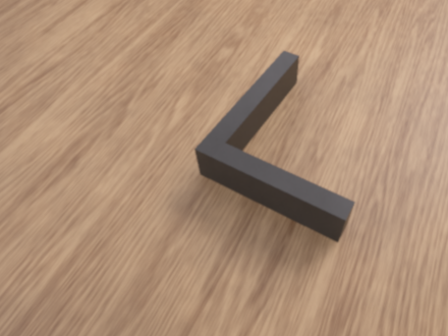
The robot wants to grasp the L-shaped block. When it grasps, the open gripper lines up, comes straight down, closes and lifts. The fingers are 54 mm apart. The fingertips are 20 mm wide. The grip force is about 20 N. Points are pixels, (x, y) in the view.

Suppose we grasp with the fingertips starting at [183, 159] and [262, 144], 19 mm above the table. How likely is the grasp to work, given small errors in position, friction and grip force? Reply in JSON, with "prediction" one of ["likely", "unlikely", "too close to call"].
{"prediction": "likely"}
